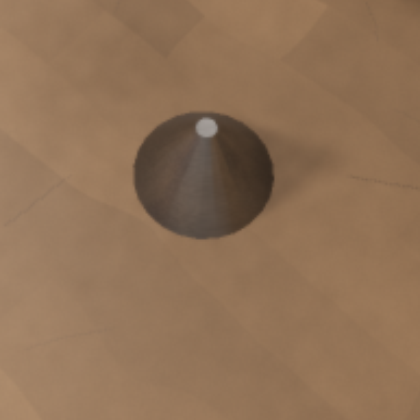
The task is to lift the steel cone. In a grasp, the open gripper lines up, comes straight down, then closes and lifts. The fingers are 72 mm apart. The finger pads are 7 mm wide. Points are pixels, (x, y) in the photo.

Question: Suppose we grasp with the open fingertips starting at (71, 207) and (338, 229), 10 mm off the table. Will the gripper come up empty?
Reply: Yes
